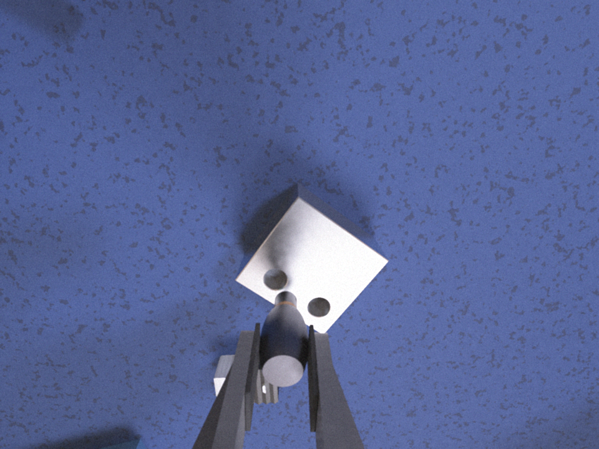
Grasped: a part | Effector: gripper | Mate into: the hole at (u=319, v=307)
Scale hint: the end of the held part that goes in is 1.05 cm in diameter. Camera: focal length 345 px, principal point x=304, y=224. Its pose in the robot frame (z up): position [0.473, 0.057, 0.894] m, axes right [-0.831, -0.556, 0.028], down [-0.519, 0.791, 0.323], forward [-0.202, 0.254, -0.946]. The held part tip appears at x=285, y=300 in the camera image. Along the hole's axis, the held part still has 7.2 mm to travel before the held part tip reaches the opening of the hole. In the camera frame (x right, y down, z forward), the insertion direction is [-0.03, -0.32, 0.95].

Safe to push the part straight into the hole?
Not yet. Swing the part's back end 2.9° closer to the camera, pivoting on its tip. Move the part 16 mm right and 9 mm farther from the camera. Then slide it straight in.
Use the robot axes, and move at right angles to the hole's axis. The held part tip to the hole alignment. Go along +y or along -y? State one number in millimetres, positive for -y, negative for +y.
2
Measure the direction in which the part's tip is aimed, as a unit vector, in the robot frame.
[0.03, -0.04, -1.00]
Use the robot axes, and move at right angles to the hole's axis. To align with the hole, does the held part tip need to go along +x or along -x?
-x
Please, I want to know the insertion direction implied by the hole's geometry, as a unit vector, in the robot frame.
[0.00, 0.00, -1.00]
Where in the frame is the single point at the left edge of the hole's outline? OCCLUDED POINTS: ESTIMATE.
x=307, y=308
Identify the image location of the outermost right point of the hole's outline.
x=330, y=307
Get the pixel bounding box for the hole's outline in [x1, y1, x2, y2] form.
[307, 297, 330, 317]
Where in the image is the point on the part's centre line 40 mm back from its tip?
x=283, y=364
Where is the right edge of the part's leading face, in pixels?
x=296, y=299
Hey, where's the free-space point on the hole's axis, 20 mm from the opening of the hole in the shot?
x=322, y=332
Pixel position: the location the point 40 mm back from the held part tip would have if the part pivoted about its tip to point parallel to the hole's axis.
x=283, y=360
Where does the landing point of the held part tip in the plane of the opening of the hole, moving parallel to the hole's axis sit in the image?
x=286, y=292
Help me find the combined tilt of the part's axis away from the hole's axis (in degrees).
2.9°
